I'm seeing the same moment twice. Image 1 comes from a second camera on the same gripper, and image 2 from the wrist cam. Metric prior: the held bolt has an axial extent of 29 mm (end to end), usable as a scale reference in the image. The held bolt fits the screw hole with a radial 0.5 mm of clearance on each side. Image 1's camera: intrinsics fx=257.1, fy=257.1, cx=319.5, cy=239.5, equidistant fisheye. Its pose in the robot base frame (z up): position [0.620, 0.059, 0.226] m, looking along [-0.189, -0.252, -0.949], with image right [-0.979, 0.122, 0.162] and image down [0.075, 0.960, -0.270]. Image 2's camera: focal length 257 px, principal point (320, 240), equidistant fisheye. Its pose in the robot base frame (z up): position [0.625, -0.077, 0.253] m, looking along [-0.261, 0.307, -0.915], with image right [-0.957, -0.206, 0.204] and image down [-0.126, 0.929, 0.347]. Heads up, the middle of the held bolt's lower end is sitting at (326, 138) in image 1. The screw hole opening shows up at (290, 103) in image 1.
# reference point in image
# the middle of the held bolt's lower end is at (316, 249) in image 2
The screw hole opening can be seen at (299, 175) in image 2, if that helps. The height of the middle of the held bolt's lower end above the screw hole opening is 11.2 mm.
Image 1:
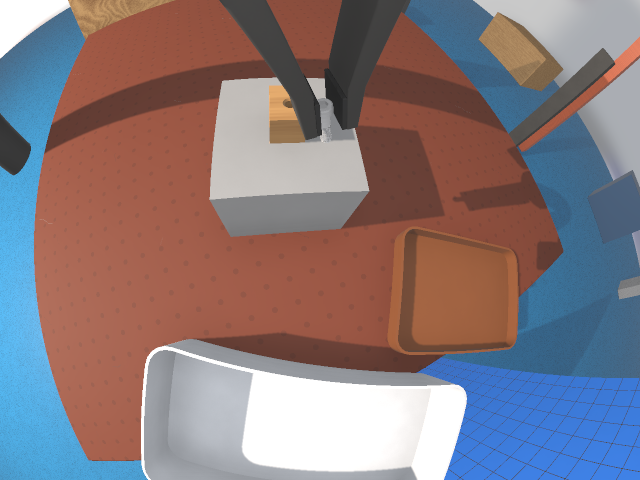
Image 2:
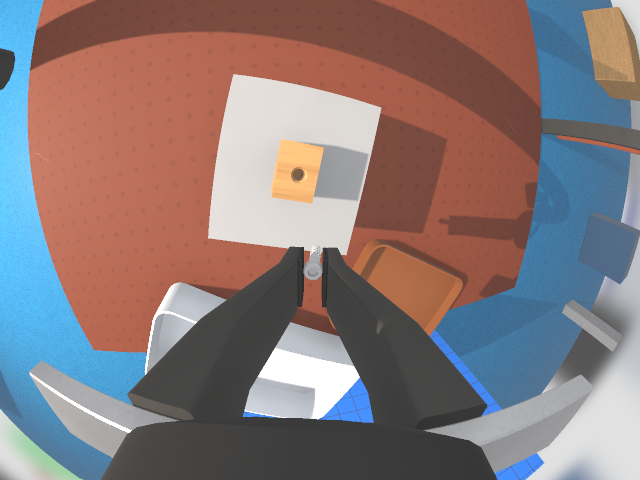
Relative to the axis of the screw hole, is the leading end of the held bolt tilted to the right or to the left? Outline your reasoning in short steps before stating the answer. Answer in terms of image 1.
Leading end at (326, 138)
20 mm back along its center line: (323, 116)
If it were straight, that would be at (333, 114)
The difference has a component of 9.4 px to the left
At about 2.11 px/mm, that's 9.4 / 2.11 = 4.5 mm
Its tail end leans asin(4.5 / 20) = 13° that way, so its leading end points to the right
So: Right
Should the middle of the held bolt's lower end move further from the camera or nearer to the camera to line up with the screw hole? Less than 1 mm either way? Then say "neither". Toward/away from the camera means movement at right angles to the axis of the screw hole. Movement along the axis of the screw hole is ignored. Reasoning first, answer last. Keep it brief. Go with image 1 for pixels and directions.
Leading end at (326, 138), screw hole at (290, 103)
Gap along the axis ≈ 11.2 mm
Pushed straight in, it lands at (322, 150)
Its miss has a component of 41.8 px nearer to the camera
Scale that way ≈ 1.19 px/mm
Offset = 41.8 / 1.19 = 35.1 mm
So: Further
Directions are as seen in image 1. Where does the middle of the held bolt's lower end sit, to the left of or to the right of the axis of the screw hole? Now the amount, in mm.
24.6 mm right
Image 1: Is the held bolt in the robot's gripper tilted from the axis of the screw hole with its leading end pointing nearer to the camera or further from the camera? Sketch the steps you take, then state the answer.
If it were straight, the held bolt would be seen about 40° from end-on
It's seen about 34° from end-on
Its tail end leans 40 - 34 = 6° nearer to the camera, so its leading end points further from the camera
So: Further
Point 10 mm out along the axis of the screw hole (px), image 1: (291, 91)
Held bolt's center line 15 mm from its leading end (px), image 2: (314, 260)
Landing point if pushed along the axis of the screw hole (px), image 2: (312, 242)
